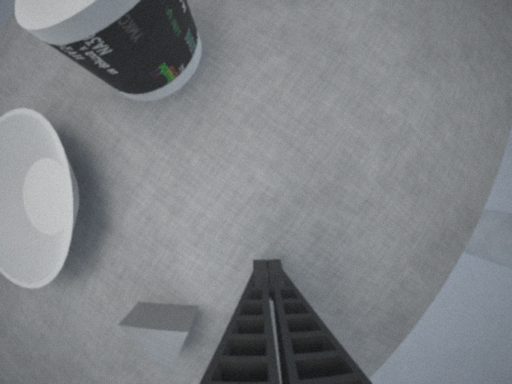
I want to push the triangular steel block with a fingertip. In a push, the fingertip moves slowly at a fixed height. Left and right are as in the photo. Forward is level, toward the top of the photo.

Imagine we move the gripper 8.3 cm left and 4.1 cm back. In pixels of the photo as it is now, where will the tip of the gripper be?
[138, 318]

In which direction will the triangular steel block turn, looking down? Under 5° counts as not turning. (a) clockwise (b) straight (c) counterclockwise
c

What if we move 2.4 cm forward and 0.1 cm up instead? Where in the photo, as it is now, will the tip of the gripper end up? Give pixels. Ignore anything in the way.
[267, 223]
